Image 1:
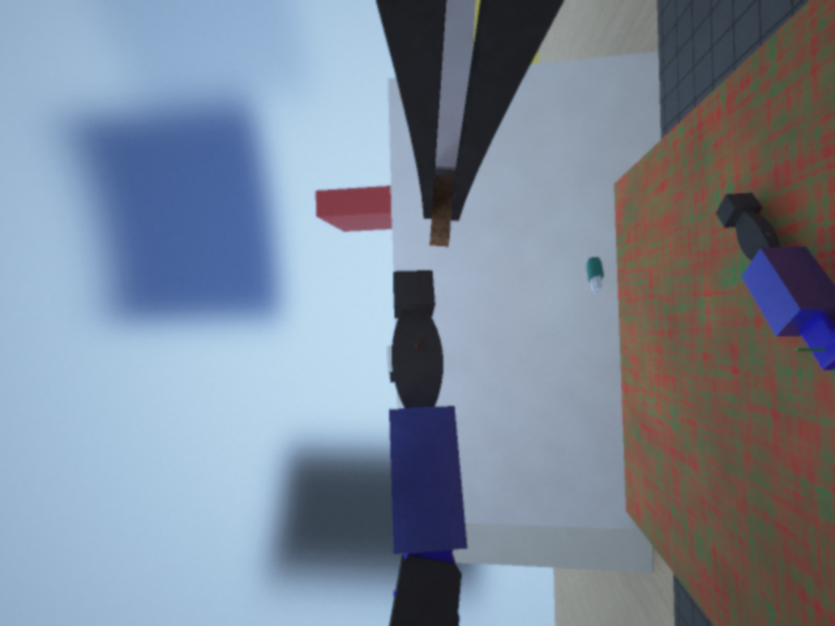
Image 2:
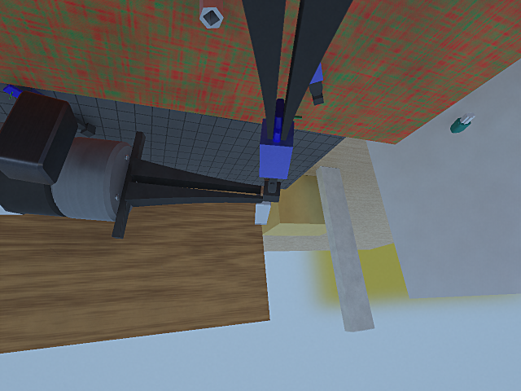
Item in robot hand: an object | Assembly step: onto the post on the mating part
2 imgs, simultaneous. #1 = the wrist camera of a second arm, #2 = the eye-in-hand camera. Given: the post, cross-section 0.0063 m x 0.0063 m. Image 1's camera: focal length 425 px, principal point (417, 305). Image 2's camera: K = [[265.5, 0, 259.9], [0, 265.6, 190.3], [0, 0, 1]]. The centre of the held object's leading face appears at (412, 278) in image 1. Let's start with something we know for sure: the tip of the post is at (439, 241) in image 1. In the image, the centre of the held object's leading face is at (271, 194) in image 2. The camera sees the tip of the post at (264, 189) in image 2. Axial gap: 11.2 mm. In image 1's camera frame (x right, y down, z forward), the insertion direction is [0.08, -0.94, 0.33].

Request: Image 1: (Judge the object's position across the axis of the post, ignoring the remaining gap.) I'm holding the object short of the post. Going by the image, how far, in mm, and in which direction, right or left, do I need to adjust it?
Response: 7.7 mm, right
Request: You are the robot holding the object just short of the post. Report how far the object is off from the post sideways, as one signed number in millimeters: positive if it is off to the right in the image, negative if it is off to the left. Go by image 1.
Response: -7.7 mm
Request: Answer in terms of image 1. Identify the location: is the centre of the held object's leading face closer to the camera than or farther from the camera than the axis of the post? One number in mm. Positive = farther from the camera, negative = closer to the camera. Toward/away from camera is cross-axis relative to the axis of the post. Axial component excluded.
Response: +5.2
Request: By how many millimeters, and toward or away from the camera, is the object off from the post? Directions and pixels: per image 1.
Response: 5.2 mm away from the camera.
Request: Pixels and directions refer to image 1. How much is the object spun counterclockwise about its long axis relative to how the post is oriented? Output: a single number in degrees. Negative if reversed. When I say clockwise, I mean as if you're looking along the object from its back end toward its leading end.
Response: -3
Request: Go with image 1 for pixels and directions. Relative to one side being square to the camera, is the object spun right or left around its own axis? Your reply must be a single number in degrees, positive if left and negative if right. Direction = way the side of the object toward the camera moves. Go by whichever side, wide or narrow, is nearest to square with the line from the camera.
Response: -4
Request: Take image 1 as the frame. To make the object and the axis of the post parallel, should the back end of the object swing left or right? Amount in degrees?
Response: 8° left
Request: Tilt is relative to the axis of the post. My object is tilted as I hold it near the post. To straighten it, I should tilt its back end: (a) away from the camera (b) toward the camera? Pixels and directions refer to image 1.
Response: a
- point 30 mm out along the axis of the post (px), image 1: (432, 332)
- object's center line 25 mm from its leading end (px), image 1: (416, 354)
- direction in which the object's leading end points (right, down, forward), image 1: [-0.06, -0.93, 0.36]
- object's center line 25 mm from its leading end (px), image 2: (272, 179)
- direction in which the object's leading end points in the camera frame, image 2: [-0.01, 0.46, 0.89]
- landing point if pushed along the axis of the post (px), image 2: (270, 199)
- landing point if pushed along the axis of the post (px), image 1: (415, 247)
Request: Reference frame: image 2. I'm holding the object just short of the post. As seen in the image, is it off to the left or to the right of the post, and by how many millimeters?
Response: To the right, 6.0 mm
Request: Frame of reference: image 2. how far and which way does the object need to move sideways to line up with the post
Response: 6.0 mm left
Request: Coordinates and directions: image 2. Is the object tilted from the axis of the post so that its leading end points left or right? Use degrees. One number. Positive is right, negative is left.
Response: +3
